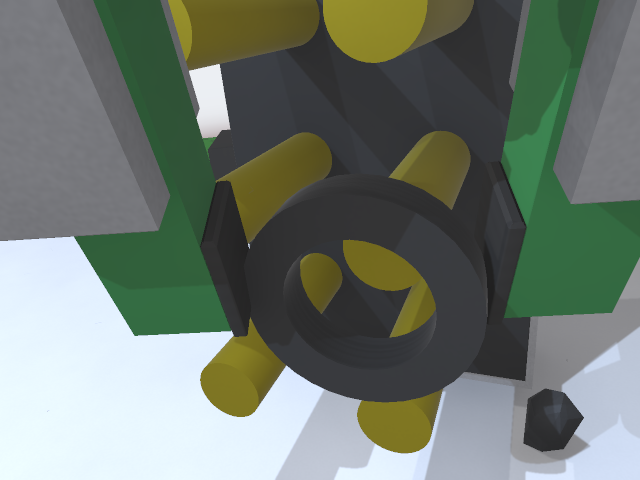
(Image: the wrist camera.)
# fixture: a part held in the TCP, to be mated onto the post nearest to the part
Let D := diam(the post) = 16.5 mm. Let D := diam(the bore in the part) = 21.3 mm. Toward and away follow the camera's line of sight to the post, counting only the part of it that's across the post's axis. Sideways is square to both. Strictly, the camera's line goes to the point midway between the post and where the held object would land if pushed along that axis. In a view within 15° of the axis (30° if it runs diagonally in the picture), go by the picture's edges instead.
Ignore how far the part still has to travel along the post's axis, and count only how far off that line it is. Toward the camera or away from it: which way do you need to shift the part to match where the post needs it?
Away
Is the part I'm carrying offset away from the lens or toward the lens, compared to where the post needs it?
It's offset toward the lens.
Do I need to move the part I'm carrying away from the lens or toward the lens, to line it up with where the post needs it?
I need to move it away from the lens.
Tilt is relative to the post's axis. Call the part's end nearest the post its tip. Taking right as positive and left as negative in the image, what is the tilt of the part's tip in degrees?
-5.2°
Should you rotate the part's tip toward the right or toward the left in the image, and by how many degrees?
Toward the right, 5.2°
